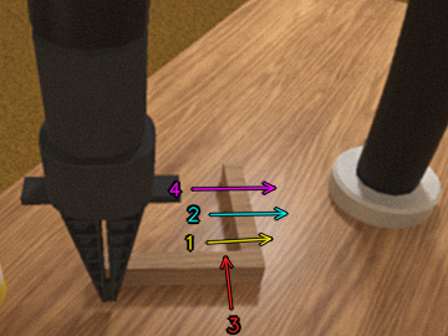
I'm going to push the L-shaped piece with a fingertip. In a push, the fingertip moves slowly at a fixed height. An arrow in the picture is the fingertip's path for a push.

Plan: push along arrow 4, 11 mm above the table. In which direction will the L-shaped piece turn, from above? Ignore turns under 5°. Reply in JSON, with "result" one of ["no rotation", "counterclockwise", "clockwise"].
{"result": "clockwise"}
